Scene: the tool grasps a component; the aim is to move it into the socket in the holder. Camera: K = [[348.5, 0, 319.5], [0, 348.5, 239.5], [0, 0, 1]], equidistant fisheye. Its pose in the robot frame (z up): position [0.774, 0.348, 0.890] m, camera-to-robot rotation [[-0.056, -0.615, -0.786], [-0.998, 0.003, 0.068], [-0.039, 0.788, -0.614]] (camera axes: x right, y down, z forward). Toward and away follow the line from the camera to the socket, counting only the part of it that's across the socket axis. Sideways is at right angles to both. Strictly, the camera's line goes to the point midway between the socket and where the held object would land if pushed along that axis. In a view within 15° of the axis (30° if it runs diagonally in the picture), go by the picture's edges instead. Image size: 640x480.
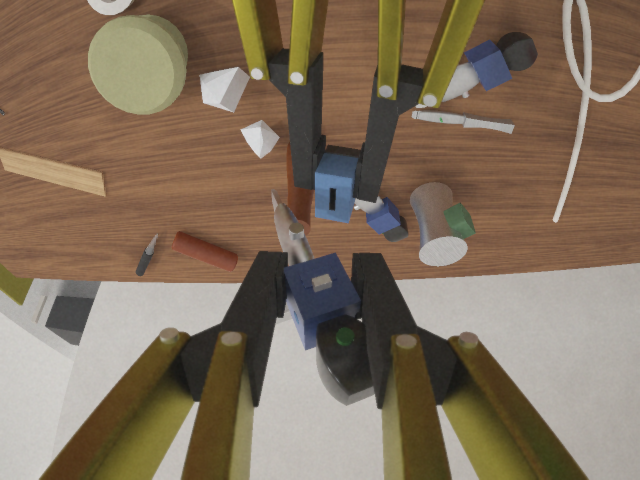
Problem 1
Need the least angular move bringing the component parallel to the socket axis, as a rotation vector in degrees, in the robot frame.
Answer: [-35, 4, 2]

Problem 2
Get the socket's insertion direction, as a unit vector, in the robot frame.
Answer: [-0.09, -0.21, -0.97]

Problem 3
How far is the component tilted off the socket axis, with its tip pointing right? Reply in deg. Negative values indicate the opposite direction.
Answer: -34

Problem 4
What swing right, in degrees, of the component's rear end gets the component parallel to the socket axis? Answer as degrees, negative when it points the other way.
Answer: -34

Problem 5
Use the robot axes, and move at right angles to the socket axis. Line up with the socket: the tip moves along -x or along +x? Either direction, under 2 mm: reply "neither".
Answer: neither

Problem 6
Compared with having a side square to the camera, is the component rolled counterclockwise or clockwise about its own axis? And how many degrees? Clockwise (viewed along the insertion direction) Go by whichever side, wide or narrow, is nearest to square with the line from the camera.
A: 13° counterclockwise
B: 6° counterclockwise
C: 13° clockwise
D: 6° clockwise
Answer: C
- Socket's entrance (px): (332, 199)
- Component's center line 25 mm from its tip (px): (289, 233)
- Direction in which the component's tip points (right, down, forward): [-0.36, -0.71, 0.61]
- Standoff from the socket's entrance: 3.9 mm
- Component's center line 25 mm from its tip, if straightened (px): (251, 234)
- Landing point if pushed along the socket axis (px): (275, 190)
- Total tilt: 36°
